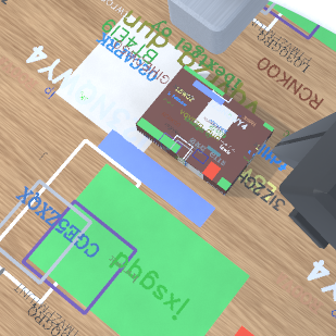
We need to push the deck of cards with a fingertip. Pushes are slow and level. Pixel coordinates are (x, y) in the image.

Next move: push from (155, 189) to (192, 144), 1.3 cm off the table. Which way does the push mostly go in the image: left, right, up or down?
up

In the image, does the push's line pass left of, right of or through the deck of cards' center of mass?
Through it

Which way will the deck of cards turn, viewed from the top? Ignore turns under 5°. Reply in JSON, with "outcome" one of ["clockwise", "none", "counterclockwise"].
{"outcome": "none"}
